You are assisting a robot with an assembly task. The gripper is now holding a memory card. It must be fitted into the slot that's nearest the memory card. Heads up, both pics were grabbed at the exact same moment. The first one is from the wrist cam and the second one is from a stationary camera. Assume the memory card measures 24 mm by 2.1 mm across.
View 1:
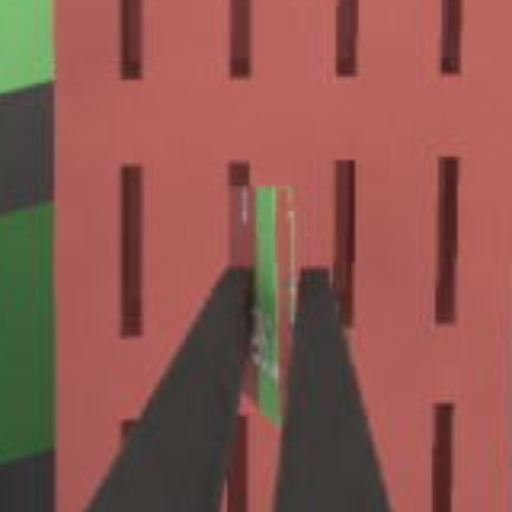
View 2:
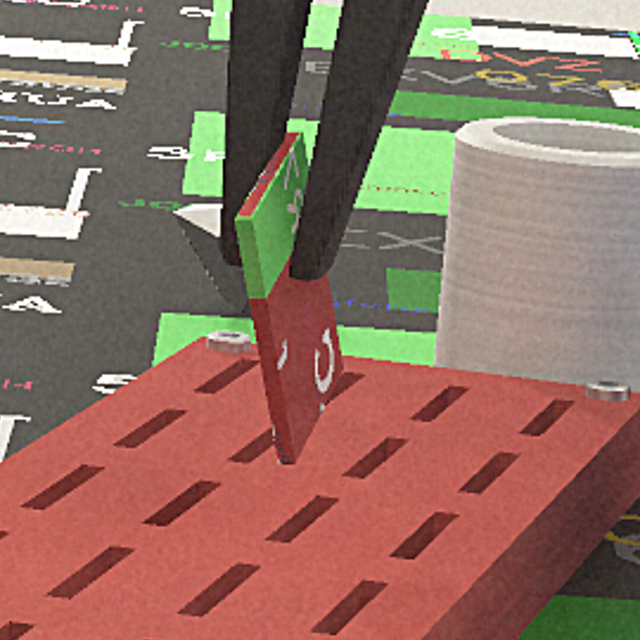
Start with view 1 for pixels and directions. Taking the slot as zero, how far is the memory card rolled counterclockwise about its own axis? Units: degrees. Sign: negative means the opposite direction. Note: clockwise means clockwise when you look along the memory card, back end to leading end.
0
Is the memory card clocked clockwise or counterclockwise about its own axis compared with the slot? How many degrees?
0 deg
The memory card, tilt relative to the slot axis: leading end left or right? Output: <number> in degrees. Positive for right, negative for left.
-9
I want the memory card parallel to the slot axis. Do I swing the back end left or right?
Left
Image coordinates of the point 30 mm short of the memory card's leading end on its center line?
(281, 302)
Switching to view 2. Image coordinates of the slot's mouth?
(303, 518)
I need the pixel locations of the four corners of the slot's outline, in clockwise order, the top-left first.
(264, 540), (317, 495), (341, 498), (288, 543)
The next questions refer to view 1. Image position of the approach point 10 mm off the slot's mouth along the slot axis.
(237, 275)
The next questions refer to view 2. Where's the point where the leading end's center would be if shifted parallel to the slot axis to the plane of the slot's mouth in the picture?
(302, 519)
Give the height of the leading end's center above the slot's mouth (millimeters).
12.5 mm
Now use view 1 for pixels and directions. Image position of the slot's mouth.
(238, 248)
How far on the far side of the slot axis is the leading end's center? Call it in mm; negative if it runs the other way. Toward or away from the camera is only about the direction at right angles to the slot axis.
-0.2
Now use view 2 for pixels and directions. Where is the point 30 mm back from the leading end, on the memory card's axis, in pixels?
(271, 188)
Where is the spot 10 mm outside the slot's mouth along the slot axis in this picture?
(310, 436)
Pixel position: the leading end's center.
(312, 416)
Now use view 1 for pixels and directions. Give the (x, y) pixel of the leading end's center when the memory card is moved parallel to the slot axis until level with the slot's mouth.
(239, 246)
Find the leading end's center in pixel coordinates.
(237, 281)
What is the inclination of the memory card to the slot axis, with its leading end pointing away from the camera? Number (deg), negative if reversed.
18
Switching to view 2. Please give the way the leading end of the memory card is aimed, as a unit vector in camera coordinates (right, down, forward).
[0.12, 0.93, 0.36]
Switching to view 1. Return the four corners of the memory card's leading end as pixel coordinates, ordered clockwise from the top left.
(228, 187), (243, 186), (246, 377), (230, 379)
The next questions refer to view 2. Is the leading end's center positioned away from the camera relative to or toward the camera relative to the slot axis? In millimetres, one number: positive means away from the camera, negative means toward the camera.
-0.2
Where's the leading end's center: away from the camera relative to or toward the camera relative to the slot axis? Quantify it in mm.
Toward, 0.2 mm
